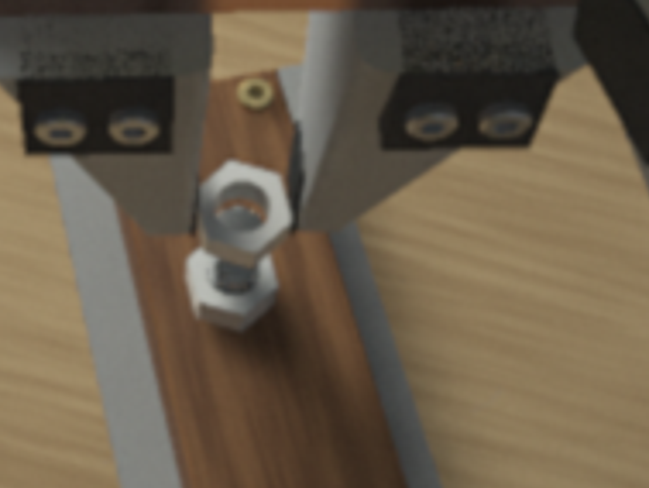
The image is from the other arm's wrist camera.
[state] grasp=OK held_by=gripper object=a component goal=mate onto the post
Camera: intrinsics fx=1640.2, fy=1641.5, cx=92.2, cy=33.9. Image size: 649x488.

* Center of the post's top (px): [239, 228]
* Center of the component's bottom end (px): [240, 223]
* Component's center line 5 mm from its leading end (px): [242, 211]
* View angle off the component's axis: 22.4 degrees
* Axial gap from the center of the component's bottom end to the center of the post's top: 1.6 mm
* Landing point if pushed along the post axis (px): [239, 228]
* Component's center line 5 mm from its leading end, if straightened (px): [242, 208]
